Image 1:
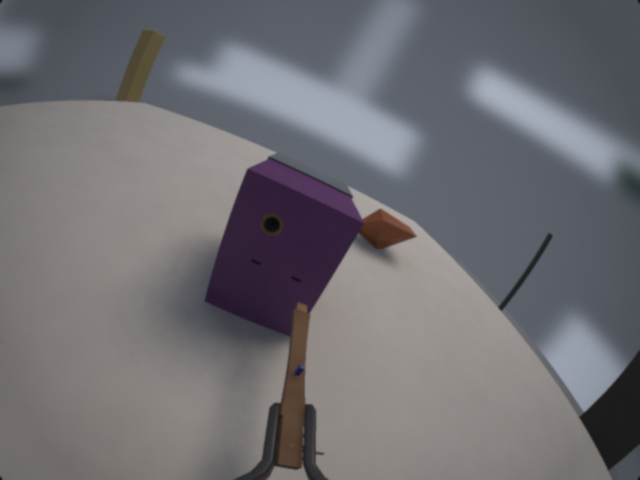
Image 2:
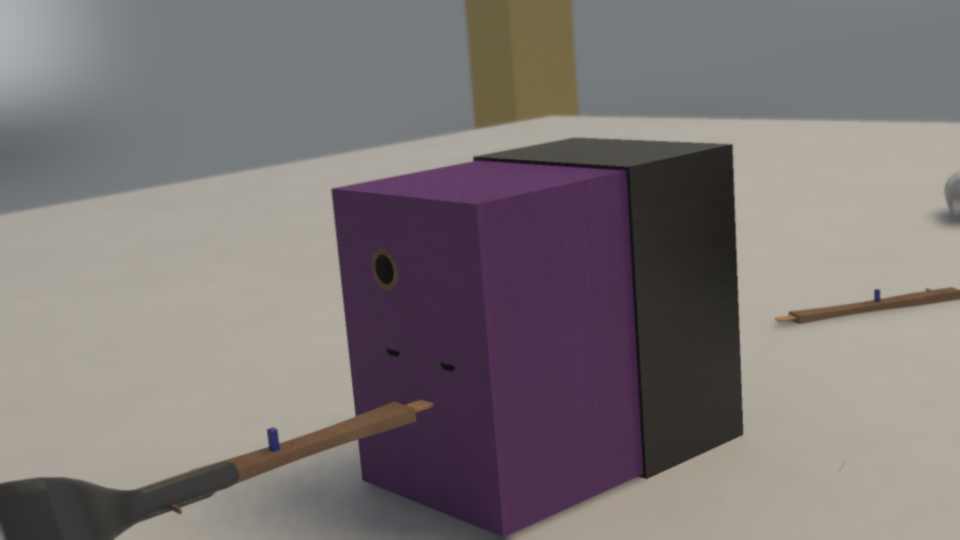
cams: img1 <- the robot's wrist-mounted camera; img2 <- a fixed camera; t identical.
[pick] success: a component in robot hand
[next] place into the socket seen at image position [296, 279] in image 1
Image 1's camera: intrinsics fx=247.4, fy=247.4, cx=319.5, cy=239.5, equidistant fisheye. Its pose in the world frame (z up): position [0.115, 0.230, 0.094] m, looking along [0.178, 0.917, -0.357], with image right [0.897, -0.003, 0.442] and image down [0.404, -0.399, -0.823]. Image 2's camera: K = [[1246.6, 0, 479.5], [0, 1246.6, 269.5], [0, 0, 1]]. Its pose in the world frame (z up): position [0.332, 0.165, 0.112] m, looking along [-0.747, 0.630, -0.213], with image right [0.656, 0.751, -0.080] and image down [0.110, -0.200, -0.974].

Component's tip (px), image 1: (302, 304)
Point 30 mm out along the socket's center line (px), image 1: (289, 325)
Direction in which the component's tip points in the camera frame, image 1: [0.00, -0.40, 0.92]
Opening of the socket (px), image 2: (447, 367)
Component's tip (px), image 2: (427, 403)
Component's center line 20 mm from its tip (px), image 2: (347, 431)
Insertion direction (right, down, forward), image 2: [0.75, -0.20, 0.63]
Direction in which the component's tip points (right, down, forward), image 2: [0.75, -0.20, 0.63]
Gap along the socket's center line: 10 mm
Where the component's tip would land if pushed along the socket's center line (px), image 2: (465, 390)
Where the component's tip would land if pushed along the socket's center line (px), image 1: (303, 290)
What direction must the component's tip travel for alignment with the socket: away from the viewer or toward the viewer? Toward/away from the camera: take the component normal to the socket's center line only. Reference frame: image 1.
Toward
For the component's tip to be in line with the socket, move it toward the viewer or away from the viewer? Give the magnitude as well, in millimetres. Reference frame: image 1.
6 mm toward
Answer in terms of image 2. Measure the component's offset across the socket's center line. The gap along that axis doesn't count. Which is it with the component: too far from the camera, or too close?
Too close to the camera, 4 mm.
